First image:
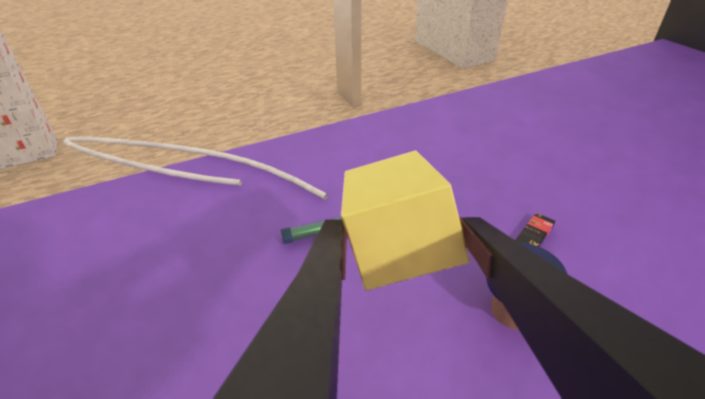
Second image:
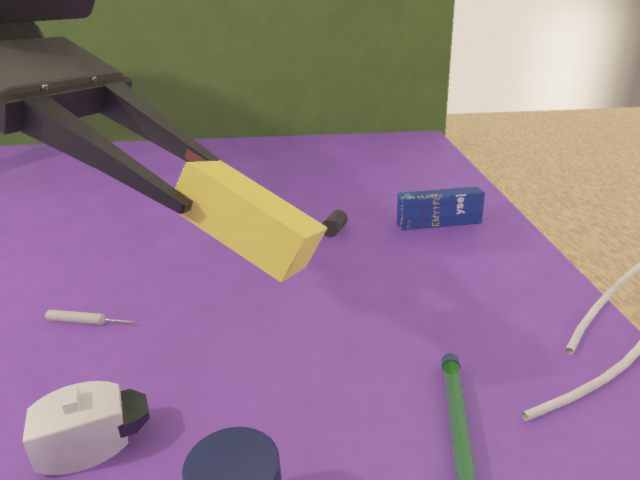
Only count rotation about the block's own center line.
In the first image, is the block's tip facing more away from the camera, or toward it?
away
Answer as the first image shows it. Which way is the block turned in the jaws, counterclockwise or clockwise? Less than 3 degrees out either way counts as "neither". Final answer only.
counterclockwise
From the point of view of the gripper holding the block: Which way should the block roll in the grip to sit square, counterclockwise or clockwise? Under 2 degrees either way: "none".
clockwise
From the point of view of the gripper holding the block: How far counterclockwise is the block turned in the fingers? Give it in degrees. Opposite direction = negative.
16
